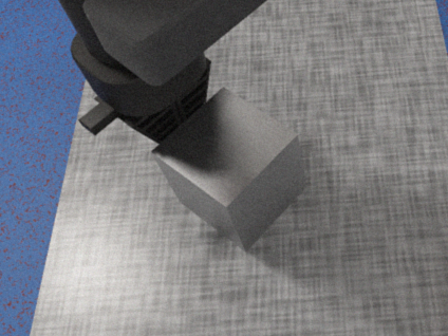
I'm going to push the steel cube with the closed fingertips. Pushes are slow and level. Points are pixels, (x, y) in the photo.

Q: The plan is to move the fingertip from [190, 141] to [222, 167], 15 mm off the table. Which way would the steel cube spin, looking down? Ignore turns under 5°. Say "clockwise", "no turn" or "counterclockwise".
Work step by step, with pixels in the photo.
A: In the photo, it goes mostly right.
The center of mass is at [234, 170]. Projected to the push's height, it's at [239, 182].
The push's line passes through the center of mass.
Pushing right, through the center of mass, slides it with almost no turn.
Answer: no turn
